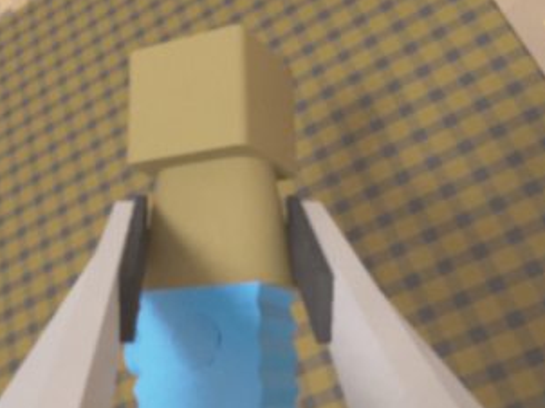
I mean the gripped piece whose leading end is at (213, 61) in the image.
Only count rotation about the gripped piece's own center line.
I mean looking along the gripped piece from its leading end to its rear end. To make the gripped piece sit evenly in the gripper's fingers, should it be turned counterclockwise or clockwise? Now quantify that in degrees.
Counterclockwise, 29.9°
